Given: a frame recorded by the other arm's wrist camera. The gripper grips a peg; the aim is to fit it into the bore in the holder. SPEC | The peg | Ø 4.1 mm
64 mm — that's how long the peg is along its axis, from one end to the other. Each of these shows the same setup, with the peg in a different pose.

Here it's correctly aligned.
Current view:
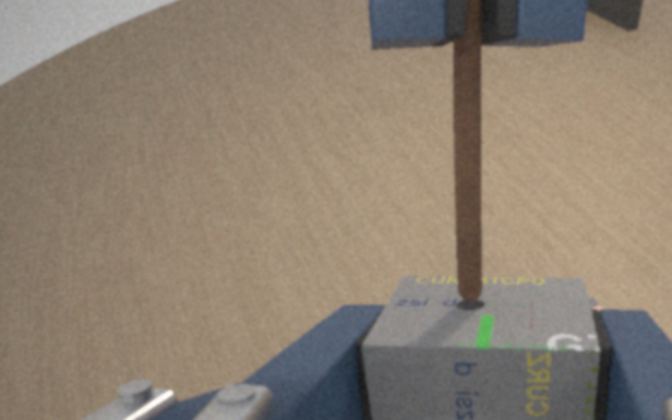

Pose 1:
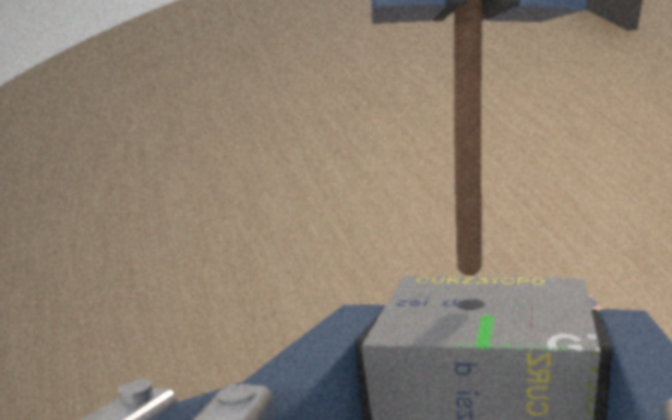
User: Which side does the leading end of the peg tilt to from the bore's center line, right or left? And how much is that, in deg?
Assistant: 0°
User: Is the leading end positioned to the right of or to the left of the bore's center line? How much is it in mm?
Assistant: 0 mm
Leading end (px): [469, 275]

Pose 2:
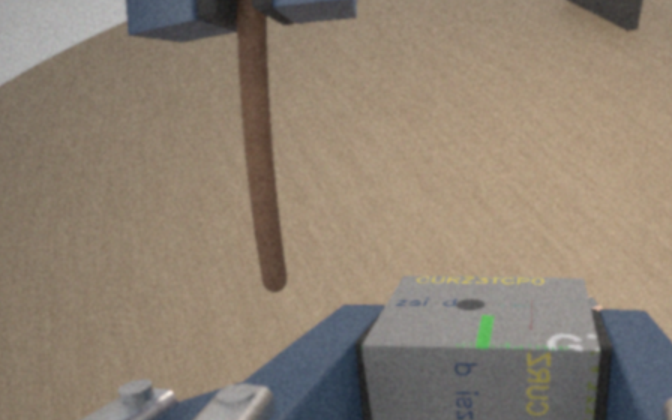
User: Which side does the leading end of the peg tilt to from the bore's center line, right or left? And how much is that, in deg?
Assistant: 1° left
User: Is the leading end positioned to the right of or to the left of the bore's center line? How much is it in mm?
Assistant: 31 mm left
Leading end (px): [276, 291]

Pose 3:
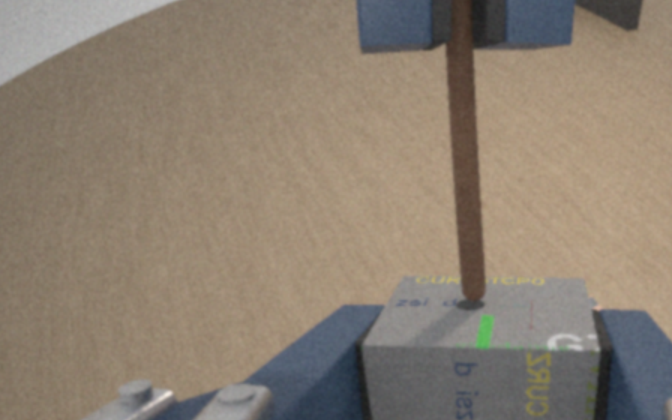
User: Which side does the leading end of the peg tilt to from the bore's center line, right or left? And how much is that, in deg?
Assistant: 3° right
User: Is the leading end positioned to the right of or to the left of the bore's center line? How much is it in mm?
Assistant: 1 mm right
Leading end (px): [474, 300]

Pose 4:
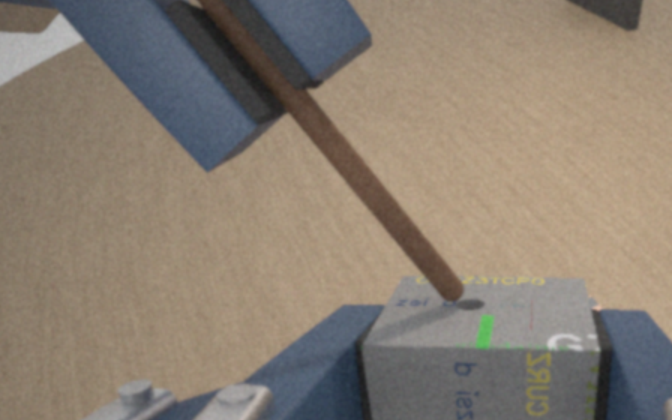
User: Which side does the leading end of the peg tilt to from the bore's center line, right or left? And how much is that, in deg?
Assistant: 34° right
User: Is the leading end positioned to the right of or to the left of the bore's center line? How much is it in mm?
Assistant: 2 mm left
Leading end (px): [458, 298]

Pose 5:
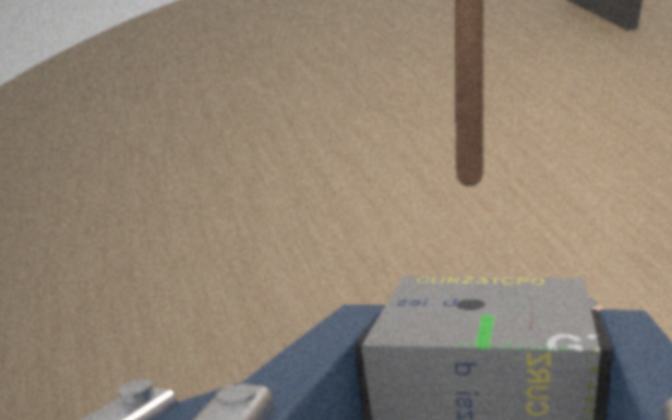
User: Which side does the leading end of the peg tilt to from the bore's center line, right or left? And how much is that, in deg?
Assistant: 0°
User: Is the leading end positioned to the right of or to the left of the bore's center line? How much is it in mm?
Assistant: 0 mm
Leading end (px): [469, 186]

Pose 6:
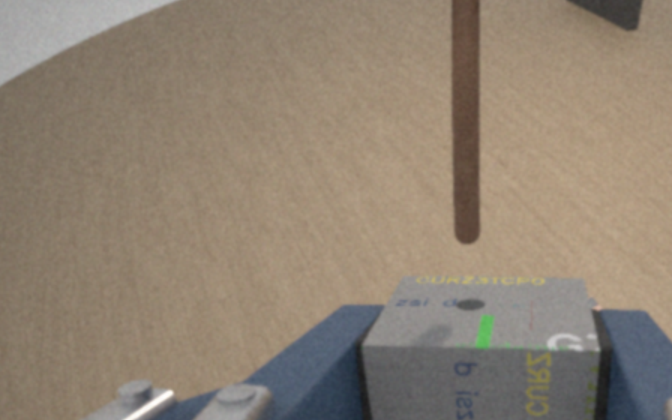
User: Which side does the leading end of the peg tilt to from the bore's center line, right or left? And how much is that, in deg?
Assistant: 0°
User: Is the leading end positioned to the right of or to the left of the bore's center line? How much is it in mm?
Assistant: 0 mm
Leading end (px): [467, 243]

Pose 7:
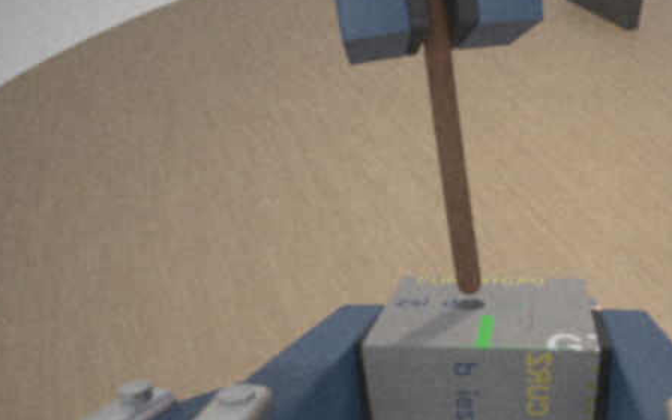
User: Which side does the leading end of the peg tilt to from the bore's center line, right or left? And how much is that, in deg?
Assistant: 7° right
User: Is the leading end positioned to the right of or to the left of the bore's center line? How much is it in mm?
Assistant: 0 mm
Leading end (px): [470, 294]
